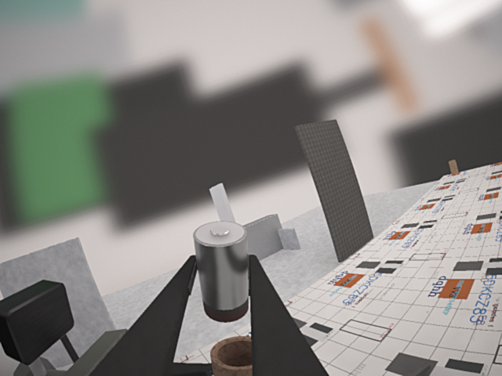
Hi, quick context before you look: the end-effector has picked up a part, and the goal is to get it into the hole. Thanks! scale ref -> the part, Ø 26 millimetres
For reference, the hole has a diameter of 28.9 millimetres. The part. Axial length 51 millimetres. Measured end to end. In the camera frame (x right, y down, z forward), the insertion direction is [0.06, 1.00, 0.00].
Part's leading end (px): [226, 306]
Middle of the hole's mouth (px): [240, 351]
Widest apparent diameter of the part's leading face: 45 px
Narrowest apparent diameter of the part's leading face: 30 px
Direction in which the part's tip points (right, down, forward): [0.01, 0.95, 0.32]
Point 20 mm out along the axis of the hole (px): [237, 324]
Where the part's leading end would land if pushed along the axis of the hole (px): [231, 349]
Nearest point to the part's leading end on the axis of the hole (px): [236, 308]
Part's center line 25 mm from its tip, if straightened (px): [222, 266]
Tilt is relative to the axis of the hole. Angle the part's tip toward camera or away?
toward
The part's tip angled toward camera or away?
away
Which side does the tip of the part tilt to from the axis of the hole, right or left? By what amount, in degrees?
0°
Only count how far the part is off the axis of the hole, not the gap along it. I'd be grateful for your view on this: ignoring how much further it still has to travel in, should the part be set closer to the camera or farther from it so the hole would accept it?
closer
